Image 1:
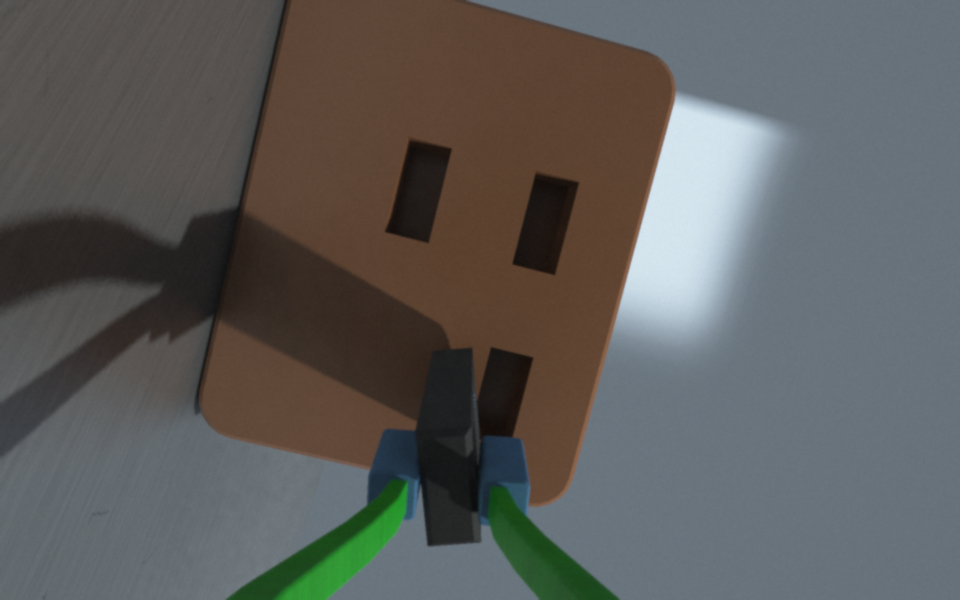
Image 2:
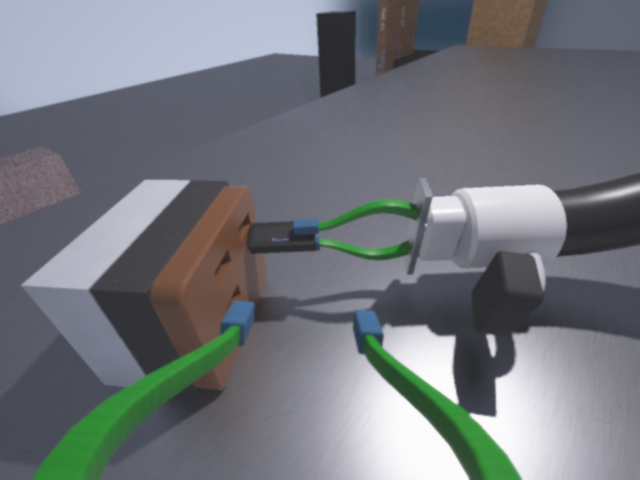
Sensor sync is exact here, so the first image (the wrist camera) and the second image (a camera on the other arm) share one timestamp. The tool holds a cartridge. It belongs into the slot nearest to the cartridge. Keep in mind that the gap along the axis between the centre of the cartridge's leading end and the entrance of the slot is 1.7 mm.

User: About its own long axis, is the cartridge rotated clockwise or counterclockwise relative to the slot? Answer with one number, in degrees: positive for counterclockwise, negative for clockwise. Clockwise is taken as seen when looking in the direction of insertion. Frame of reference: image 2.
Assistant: 19

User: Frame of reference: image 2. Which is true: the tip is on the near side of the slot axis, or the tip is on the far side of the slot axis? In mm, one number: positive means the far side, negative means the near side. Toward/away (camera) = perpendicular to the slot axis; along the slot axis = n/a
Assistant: 8.1

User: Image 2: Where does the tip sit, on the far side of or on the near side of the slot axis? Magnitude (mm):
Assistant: 8.1 mm to the far side

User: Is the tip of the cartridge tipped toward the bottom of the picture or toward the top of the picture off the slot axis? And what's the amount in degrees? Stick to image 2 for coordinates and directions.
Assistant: 4° down

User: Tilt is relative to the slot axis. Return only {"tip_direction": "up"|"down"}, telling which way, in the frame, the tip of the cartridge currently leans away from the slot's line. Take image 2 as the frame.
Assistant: {"tip_direction": "down"}

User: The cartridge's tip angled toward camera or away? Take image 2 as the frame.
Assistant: toward

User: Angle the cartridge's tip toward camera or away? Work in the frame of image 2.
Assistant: away

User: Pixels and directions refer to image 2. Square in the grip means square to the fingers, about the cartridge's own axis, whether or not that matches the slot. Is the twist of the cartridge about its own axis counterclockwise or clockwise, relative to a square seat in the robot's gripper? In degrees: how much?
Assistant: 9° counterclockwise
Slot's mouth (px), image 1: x=500, y=397
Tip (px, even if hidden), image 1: x=456, y=390
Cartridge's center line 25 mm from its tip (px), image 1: x=453, y=426
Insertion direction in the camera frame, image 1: [-0.05, -0.09, 1.00]
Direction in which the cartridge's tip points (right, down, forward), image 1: [-0.01, -0.21, 0.98]
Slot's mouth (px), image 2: x=244, y=226
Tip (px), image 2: x=249, y=238
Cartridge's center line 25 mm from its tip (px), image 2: x=278, y=237
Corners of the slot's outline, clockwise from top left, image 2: x=248, y=212, x=250, y=224, x=241, y=242, x=238, y=230
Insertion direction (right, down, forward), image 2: [-0.99, -0.03, 0.14]
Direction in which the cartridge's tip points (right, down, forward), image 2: [-1.00, 0.04, 0.03]
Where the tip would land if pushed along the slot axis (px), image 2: x=247, y=238
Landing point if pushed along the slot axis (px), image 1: x=456, y=389

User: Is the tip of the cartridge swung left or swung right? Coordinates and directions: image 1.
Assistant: It's swung right.

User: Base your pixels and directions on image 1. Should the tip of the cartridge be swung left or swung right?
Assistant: It should be swung left.

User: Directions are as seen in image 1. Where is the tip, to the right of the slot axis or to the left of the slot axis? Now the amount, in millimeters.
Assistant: 12.4 mm left

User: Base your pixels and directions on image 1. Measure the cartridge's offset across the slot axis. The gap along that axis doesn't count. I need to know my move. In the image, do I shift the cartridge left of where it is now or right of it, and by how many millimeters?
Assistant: Right of it, 12.4 mm
